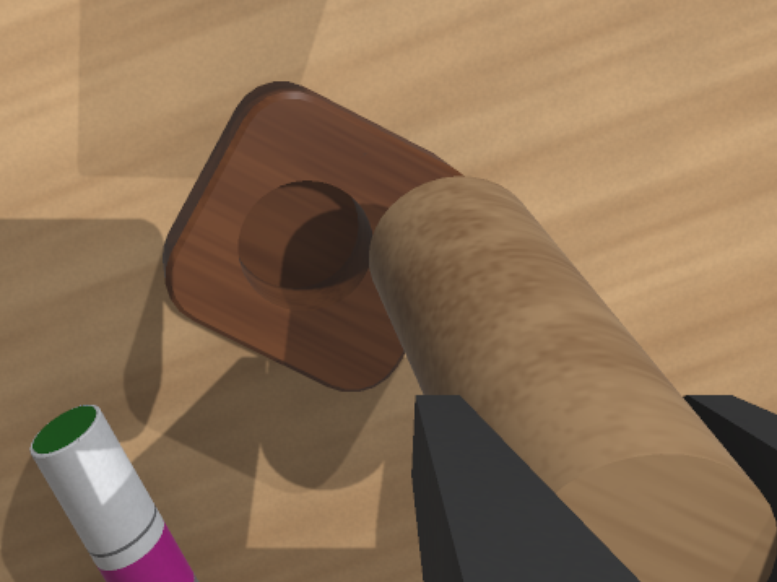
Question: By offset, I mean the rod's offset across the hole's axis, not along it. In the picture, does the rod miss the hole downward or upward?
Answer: It misses upward in the picture.

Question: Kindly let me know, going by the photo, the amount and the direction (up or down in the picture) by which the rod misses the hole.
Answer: Up, 12.1 mm

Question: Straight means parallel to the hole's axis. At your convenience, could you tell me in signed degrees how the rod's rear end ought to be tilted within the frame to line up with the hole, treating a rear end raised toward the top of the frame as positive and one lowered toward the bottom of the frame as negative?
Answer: +11°

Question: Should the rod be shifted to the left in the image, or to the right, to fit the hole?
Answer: It should be shifted to the left.

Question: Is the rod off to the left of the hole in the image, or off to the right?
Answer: It's off to the right.
